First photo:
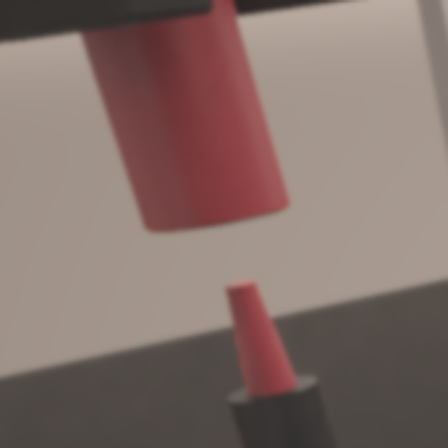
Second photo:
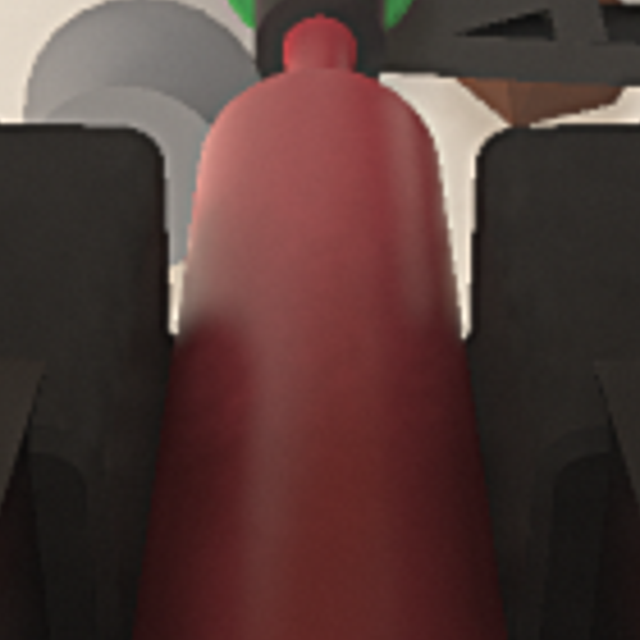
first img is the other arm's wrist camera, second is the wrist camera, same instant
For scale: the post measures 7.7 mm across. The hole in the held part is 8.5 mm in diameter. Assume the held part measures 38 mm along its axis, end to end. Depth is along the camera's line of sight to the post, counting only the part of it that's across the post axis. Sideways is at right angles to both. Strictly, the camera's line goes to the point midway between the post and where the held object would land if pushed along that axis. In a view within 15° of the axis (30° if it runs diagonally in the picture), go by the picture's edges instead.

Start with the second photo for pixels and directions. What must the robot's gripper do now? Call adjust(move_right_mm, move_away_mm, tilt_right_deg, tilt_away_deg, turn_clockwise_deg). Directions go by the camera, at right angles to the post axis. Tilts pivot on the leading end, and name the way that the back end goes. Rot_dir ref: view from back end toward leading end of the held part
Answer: adjust(0.0, 0.0, 0, 0, 0)
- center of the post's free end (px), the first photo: (239, 283)
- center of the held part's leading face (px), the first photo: (219, 219)
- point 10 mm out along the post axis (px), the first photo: (199, 153)
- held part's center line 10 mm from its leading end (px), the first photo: (177, 84)
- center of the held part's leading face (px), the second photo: (319, 173)
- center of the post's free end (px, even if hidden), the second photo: (319, 124)
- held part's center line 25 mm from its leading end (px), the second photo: (319, 539)
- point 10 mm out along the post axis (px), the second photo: (319, 228)
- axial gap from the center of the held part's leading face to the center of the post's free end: 5.0 mm
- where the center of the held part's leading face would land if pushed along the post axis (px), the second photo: (319, 124)
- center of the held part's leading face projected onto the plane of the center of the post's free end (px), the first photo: (239, 283)
